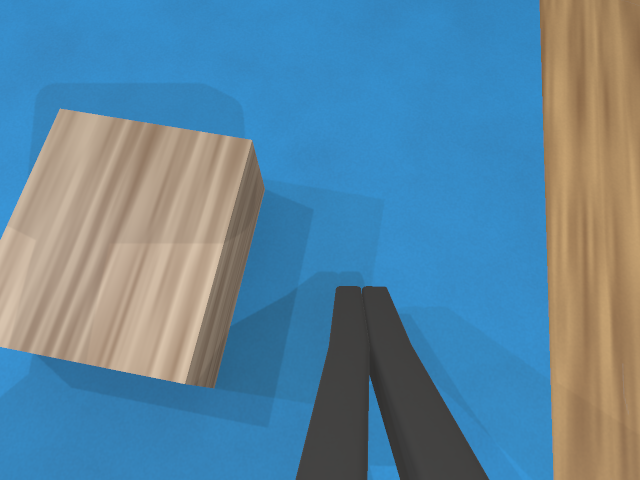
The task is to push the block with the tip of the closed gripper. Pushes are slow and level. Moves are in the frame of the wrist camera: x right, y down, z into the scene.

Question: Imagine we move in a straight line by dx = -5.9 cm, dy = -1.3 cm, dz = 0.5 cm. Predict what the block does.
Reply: It slides along with almost no turn.

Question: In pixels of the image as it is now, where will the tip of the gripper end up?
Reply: [129, 248]

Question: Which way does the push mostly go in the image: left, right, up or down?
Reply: left

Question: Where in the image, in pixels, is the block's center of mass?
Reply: [138, 250]
